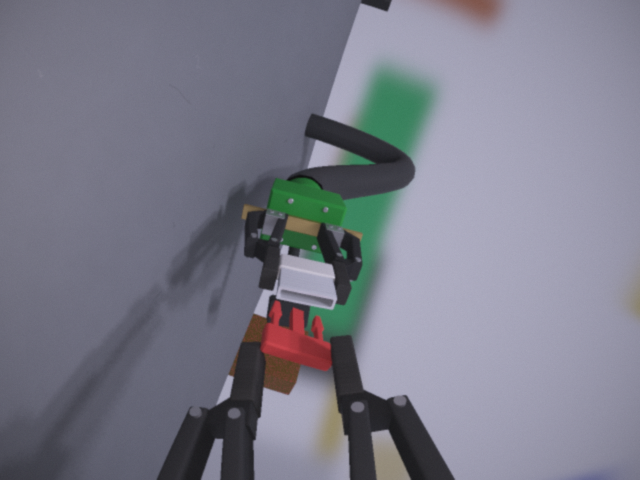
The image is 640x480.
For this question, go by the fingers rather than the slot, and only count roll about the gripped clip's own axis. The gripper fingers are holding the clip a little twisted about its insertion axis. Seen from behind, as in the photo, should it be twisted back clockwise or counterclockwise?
Counterclockwise

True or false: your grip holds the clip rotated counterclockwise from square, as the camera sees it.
False

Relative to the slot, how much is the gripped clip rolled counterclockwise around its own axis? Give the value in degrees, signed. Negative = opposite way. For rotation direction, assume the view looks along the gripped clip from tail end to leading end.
-11

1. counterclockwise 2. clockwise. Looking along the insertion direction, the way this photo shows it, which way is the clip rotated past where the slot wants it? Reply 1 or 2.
2

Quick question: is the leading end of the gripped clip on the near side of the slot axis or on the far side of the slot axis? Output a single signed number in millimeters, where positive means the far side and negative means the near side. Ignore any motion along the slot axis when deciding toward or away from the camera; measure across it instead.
1.4
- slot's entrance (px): (306, 298)
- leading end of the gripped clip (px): (296, 311)
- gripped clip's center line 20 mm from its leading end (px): (296, 336)
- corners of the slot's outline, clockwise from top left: (281, 289), (334, 299), (331, 307), (279, 296)
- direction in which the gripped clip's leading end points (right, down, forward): [-0.08, -0.39, 0.92]
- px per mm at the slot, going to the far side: 1.4
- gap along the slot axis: 10.6 mm
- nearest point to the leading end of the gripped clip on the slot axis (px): (307, 309)
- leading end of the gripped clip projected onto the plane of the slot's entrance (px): (296, 300)
